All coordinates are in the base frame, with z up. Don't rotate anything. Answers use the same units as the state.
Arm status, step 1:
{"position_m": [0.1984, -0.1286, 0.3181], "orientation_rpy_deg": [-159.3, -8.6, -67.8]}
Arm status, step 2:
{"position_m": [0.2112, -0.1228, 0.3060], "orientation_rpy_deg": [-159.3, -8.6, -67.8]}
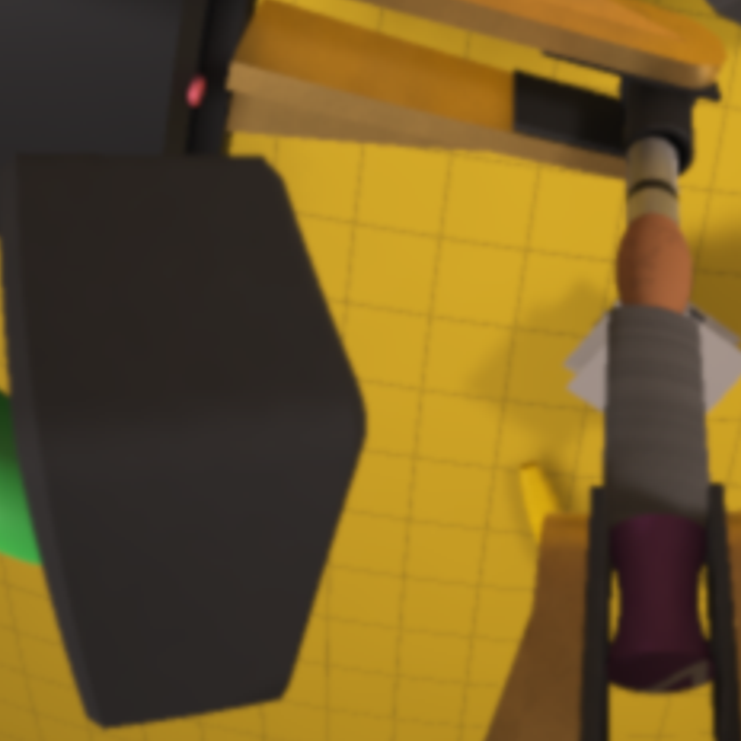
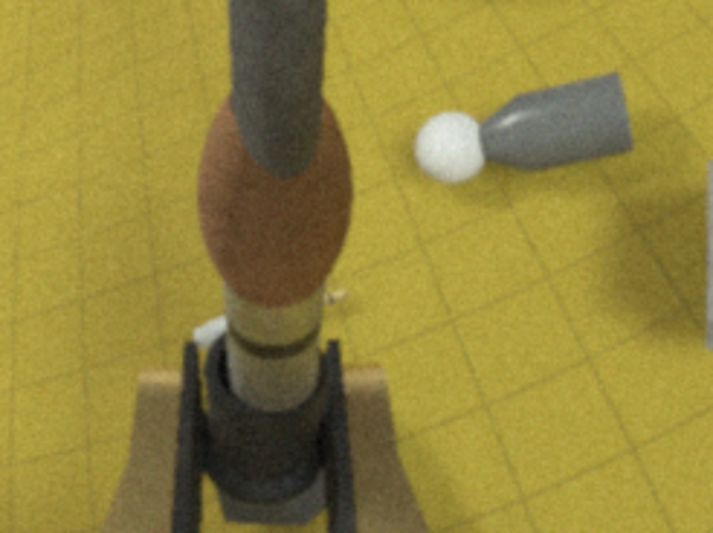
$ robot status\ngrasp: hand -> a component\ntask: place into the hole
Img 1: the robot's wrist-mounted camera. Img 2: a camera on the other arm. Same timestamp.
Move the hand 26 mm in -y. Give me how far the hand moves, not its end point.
[0.0000, -0.0260, 0.0000]
